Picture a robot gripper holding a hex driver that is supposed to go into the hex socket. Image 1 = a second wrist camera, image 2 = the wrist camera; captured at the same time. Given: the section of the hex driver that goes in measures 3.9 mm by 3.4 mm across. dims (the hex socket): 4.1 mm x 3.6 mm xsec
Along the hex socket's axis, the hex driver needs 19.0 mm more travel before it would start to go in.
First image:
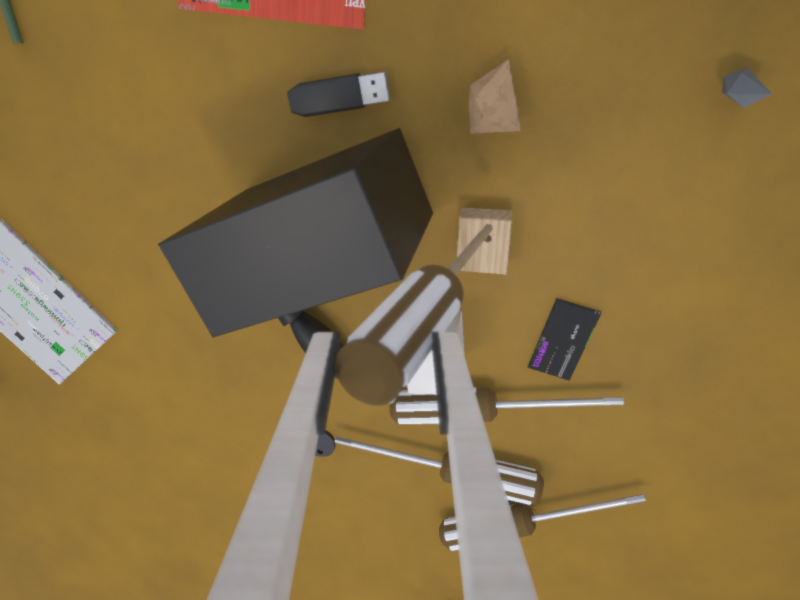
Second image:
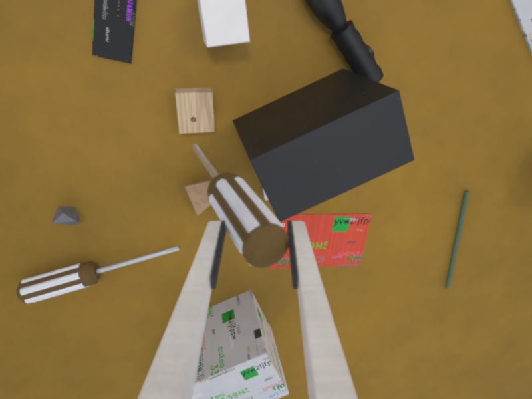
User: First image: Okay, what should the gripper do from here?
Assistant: Swing the hex driver's rear end 11° to the right, pivoting on its tip. Roll it 21° clockwise, as seen from its rear end. Move the hex driver 12 mm further from the camera. Then slide it straight in.
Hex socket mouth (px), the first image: (487, 238)
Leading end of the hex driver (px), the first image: (488, 227)
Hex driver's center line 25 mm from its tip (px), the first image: (472, 247)
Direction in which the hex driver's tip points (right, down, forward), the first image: [0.38, -0.41, 0.83]
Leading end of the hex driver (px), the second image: (194, 146)
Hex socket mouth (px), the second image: (193, 119)
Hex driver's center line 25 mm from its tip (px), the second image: (204, 159)
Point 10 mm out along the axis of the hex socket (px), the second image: (193, 123)
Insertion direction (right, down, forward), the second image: [-0.19, -0.45, 0.87]
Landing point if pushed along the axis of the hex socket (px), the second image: (193, 136)
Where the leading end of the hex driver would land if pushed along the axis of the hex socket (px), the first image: (491, 214)
